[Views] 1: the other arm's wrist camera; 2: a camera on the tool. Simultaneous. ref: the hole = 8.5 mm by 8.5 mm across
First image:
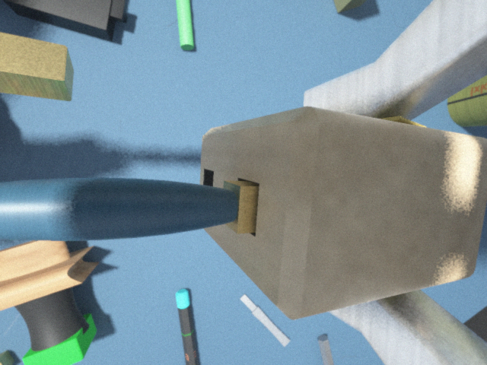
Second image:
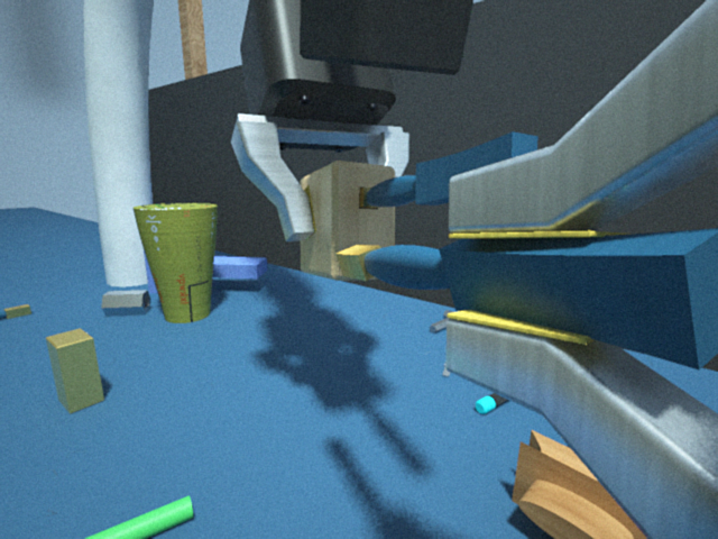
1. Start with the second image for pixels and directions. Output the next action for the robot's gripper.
Twist the gripped part 20 degrees clockwise, as seen from its tail end. Shift the gripped part 2 mm up in the image and 23 mm farther from the camera. Then slide it straight in.
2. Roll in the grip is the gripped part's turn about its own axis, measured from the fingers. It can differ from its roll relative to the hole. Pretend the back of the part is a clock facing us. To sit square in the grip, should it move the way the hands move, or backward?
It should move the way the hands move, 20°.
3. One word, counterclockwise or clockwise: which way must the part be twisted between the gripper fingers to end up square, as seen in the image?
clockwise
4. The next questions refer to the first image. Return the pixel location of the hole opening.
[207, 186]
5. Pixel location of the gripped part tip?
[69, 75]
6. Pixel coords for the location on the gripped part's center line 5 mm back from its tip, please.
[39, 70]
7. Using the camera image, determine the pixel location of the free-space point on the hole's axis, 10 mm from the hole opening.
[168, 186]
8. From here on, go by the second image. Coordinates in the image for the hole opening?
[368, 255]
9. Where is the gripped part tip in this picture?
[349, 260]
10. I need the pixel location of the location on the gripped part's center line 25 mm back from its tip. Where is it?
[387, 264]
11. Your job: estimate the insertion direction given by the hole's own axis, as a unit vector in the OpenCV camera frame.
[-0.43, -0.06, 0.90]
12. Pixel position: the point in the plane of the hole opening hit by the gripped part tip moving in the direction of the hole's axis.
[317, 257]
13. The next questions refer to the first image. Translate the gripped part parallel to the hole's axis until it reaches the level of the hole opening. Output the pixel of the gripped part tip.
[212, 98]
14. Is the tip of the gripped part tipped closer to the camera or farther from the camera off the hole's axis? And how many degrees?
0 degrees
